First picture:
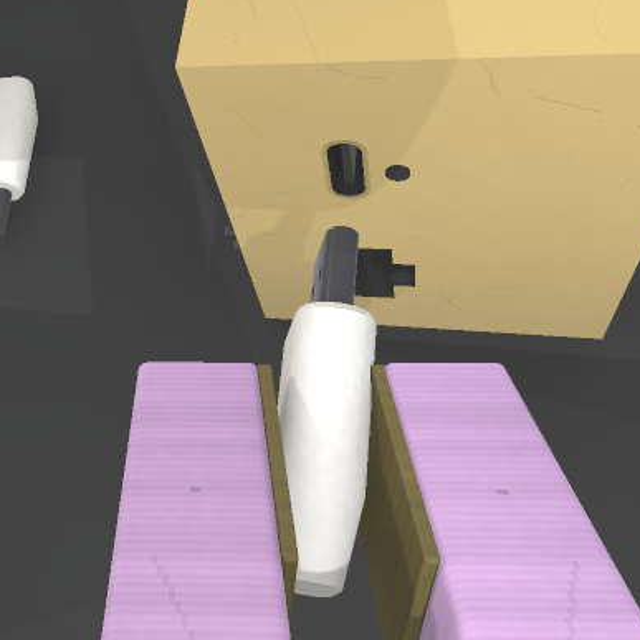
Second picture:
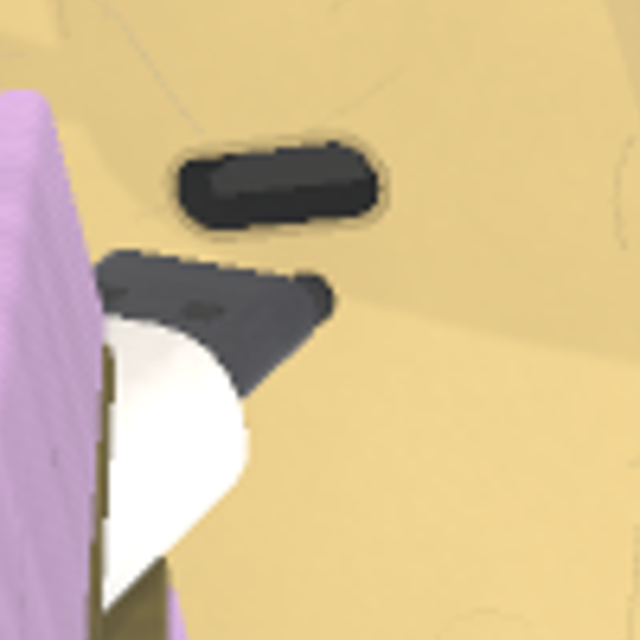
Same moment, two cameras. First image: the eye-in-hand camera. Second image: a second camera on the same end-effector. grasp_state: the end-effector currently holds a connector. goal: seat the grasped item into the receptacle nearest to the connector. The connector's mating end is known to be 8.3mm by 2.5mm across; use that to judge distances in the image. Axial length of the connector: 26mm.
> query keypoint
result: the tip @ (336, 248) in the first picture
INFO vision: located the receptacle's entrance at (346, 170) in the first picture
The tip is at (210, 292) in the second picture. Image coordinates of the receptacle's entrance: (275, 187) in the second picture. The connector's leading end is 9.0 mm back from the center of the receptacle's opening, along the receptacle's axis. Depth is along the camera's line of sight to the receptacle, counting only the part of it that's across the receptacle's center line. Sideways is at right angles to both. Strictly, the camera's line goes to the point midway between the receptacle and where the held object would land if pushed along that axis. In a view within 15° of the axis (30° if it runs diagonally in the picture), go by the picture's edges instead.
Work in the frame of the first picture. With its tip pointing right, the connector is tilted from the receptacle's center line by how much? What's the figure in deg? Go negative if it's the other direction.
0
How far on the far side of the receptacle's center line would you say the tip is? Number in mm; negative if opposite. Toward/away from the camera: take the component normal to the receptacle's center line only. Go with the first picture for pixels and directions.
-2.8
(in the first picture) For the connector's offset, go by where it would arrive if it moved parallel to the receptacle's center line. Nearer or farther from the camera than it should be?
nearer
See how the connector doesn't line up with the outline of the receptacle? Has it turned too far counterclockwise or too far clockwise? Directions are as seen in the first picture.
clockwise
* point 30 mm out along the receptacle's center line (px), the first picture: (315, 522)
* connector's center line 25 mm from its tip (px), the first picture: (306, 574)
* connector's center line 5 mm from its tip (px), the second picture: (128, 362)
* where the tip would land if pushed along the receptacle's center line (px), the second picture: (341, 180)
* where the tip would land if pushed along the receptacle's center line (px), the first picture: (344, 153)
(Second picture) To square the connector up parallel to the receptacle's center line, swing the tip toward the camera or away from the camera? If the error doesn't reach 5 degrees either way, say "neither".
neither
